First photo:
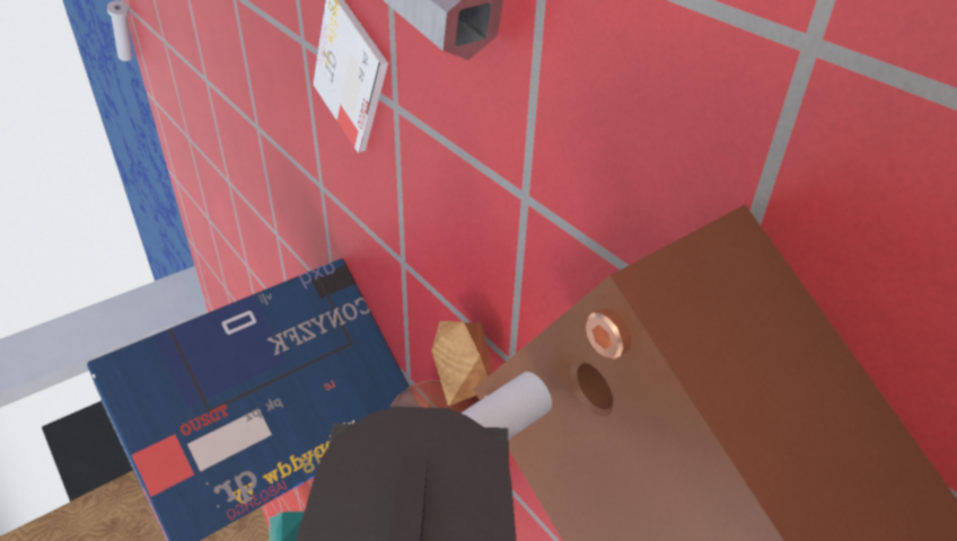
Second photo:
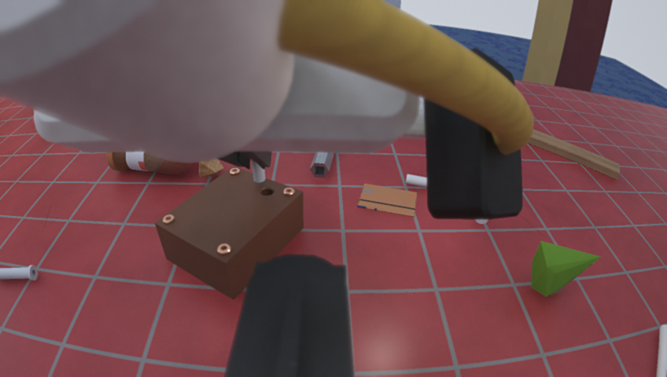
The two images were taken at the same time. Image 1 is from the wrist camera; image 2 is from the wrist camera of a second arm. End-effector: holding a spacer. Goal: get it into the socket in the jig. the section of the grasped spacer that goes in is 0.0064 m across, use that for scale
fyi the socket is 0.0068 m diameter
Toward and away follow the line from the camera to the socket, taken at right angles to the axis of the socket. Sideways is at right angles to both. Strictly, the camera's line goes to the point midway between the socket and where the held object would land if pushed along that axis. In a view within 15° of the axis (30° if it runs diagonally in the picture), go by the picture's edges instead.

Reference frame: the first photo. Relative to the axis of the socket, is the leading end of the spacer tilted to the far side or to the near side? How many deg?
far side, 1 degree

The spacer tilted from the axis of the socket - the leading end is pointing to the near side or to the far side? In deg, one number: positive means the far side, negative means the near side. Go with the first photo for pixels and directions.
+1

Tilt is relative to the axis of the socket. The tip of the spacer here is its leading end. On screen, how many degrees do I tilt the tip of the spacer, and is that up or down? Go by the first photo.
3°, down

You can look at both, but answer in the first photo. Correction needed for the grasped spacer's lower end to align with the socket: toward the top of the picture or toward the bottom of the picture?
down

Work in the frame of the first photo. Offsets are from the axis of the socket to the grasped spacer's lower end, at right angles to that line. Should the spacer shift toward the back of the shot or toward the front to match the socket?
Toward the front

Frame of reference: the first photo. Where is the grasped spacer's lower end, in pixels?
[536, 392]

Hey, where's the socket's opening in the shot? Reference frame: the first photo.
[591, 388]

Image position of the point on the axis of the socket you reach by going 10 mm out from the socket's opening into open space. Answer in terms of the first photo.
[534, 423]

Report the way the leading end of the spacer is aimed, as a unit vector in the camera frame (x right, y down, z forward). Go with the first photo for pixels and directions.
[0.77, -0.40, 0.50]

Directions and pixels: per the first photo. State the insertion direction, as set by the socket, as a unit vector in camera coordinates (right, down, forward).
[0.79, -0.37, 0.48]

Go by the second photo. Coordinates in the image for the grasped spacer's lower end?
[259, 179]

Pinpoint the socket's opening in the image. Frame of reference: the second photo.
[267, 191]

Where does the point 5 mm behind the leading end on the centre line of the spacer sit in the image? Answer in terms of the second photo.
[258, 171]

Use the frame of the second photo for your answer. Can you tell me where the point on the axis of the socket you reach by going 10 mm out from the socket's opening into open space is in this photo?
[265, 175]

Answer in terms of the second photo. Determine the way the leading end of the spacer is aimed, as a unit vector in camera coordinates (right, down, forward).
[-0.02, 0.79, 0.62]

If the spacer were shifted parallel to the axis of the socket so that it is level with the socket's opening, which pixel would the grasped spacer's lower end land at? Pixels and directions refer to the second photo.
[259, 183]

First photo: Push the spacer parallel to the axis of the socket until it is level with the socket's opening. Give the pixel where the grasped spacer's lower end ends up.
[553, 381]
